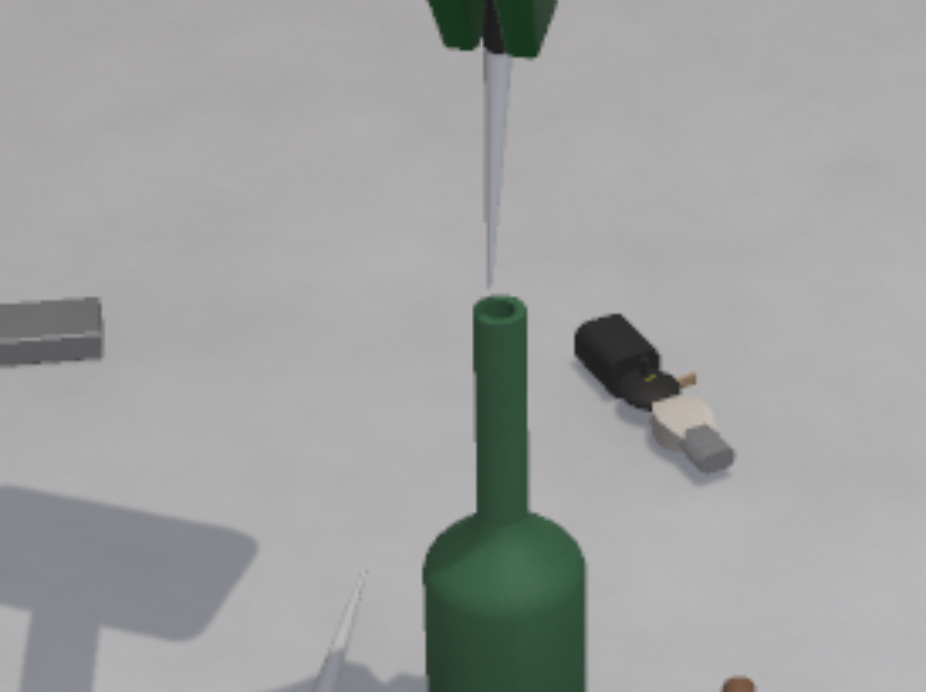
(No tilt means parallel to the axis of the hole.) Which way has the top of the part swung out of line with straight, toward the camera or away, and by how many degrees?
Away from the camera, 11°

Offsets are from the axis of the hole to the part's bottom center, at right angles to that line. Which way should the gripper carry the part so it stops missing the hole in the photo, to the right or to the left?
It should carry it to the right.

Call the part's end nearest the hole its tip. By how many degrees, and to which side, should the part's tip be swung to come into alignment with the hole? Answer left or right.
3 degrees, right

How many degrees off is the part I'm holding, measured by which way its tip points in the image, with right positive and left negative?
-3°
